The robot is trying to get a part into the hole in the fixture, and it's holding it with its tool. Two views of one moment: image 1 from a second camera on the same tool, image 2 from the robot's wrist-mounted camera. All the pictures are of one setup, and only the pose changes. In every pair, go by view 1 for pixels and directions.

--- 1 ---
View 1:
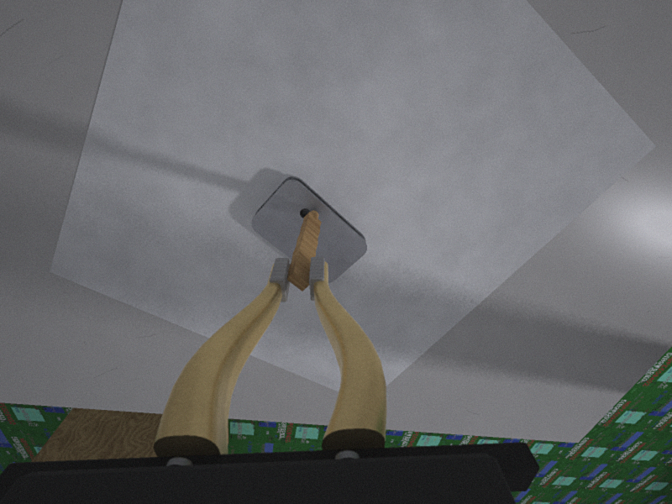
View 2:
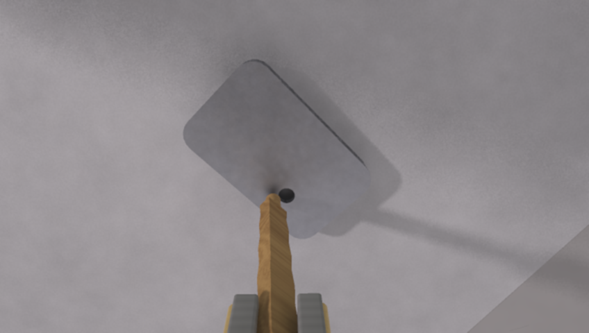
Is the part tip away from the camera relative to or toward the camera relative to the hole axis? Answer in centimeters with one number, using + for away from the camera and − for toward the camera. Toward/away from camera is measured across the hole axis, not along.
-0.1
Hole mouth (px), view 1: [305, 213]

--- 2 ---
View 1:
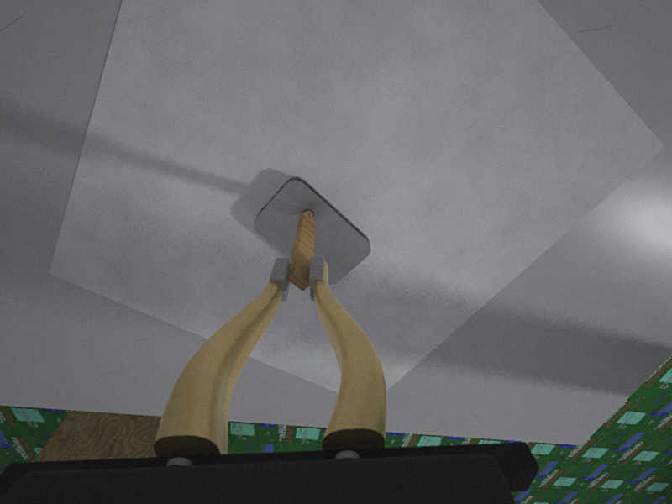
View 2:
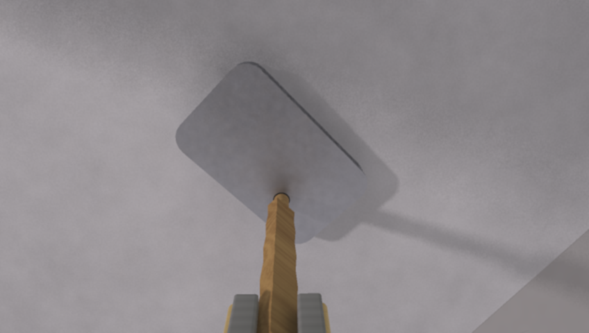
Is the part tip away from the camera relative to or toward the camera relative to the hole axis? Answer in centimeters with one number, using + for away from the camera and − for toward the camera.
0.0
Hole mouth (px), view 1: [308, 214]

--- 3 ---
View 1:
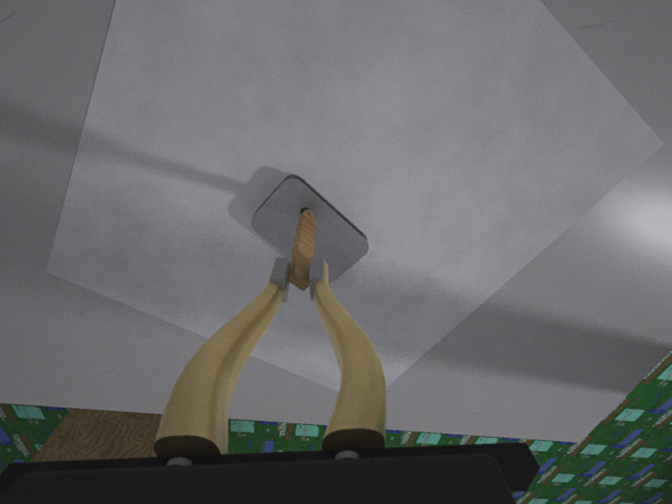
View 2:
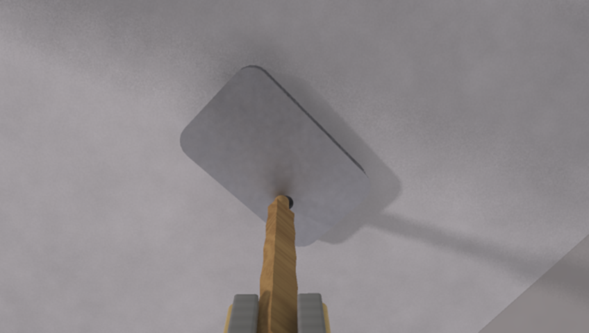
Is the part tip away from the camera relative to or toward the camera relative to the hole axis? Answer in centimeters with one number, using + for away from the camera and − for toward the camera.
0.0
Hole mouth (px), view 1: [305, 212]

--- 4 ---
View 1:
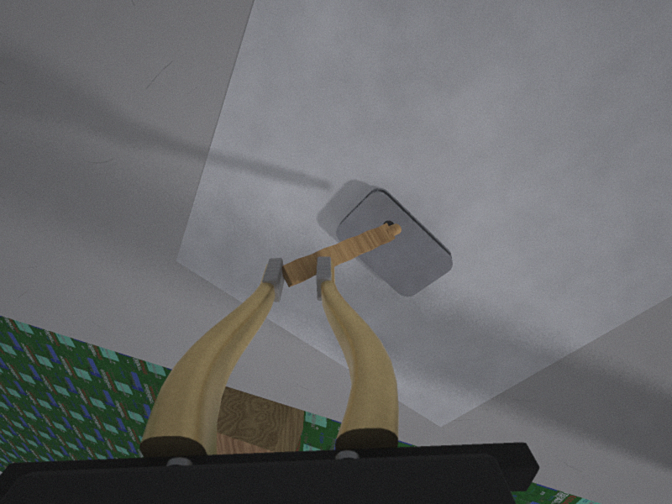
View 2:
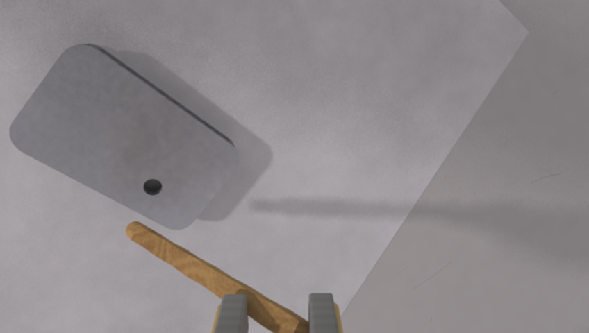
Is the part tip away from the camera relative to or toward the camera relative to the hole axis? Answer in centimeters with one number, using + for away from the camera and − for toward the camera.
-0.8
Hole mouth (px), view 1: [388, 225]

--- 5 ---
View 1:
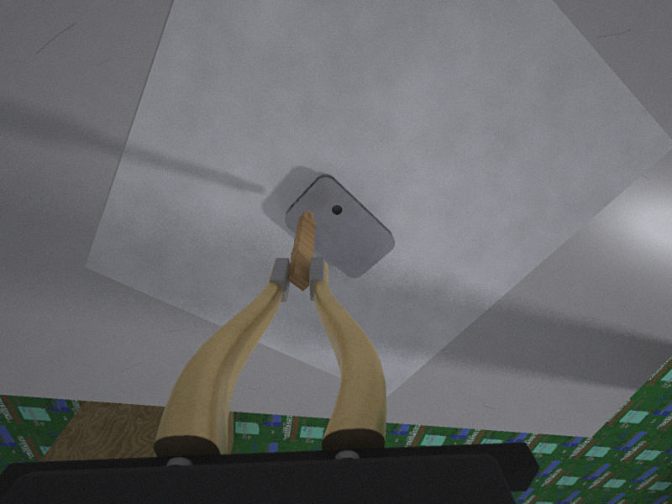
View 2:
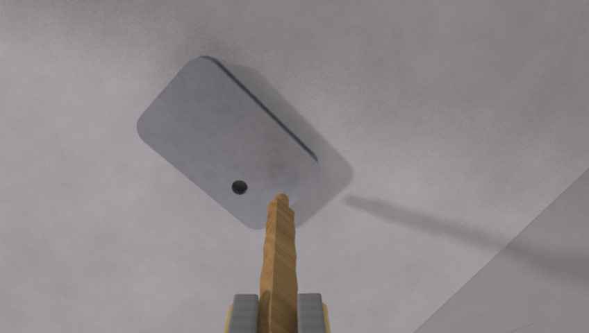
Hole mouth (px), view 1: [337, 210]

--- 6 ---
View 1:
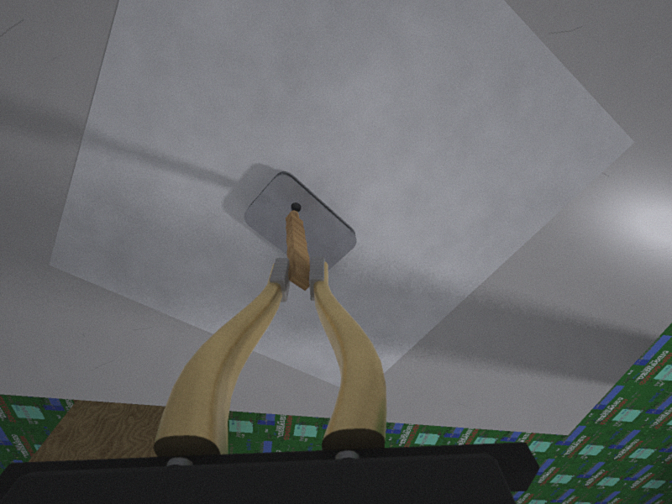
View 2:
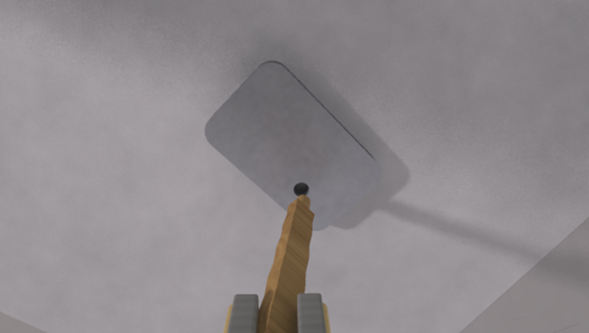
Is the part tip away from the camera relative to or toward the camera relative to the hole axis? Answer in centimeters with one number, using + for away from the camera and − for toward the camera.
0.0
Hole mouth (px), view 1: [295, 207]
